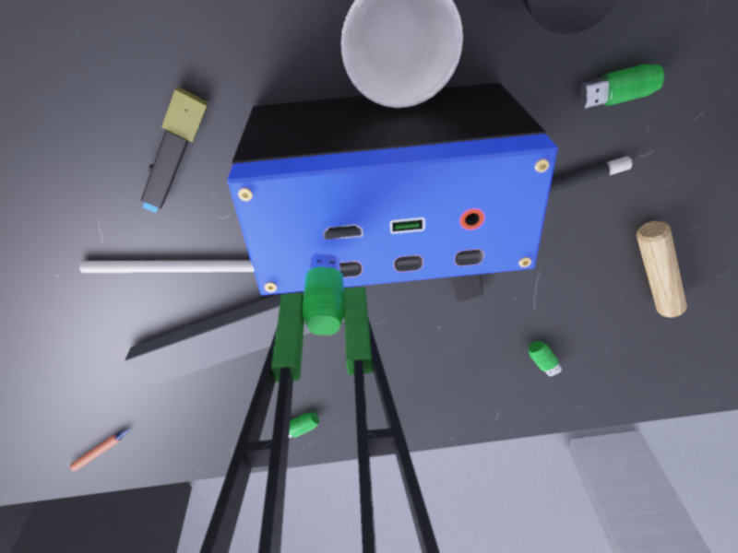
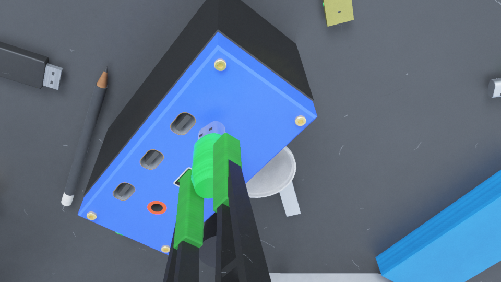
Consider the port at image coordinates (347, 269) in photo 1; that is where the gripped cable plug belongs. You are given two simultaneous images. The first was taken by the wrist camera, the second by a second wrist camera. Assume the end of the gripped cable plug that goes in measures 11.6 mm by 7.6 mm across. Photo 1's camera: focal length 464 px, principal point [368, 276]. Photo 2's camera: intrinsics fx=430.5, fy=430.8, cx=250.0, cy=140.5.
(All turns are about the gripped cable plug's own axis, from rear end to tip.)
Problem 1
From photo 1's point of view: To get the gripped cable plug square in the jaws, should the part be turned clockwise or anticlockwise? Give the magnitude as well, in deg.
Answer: Anticlockwise, 14°

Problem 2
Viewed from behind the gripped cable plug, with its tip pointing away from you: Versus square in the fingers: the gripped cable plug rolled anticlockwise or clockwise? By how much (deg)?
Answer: Clockwise, 14°

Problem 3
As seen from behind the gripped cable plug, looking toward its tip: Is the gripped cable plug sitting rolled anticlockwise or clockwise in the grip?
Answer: Clockwise
